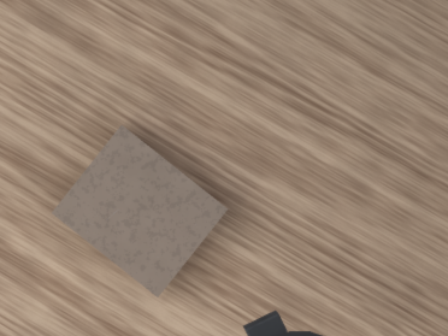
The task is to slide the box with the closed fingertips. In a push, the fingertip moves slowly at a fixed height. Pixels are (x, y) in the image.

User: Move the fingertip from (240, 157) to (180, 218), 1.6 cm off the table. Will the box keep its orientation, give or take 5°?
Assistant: No
